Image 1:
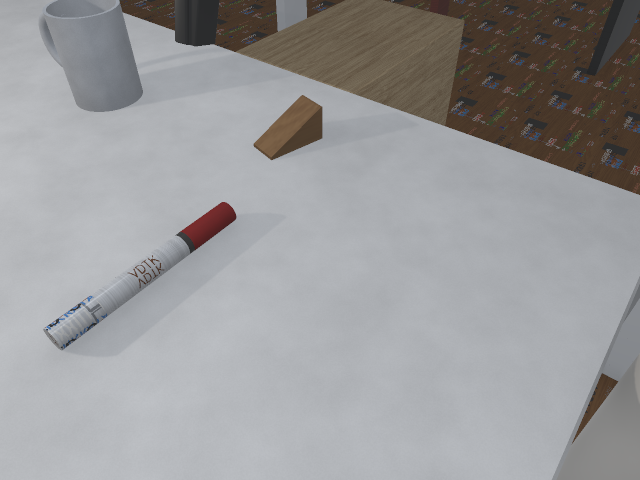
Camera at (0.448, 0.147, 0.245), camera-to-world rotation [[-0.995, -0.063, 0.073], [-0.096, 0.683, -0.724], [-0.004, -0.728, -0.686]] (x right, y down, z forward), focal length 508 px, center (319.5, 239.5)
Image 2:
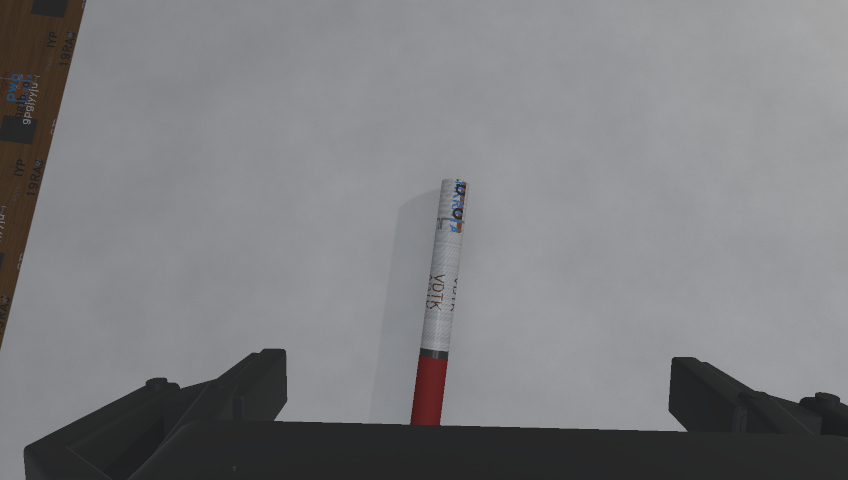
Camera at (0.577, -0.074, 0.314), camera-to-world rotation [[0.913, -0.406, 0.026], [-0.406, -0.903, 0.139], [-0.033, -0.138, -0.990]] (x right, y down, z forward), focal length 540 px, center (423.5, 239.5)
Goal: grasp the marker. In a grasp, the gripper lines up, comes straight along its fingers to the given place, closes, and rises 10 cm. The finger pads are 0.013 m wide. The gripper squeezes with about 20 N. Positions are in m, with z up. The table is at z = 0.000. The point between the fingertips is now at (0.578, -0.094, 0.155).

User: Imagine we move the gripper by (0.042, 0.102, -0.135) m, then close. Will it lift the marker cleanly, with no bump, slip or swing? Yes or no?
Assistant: No

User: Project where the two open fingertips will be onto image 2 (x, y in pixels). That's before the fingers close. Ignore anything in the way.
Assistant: (355, 149) and (549, 150)

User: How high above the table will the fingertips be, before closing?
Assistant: 0.020 m

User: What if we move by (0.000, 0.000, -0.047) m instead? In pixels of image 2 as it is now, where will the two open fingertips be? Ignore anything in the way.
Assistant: (322, 361) and (615, 368)

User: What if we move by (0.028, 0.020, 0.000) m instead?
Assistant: (349, 274) and (724, 280)

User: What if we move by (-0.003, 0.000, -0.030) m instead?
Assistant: (305, 370) and (625, 377)

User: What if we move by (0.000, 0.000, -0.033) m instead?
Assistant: (314, 365) and (628, 372)

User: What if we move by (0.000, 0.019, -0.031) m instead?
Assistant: (292, 315) and (605, 321)

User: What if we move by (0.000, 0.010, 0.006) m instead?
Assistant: (267, 345) and (661, 353)

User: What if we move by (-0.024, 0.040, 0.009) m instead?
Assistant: (144, 280) and (534, 287)
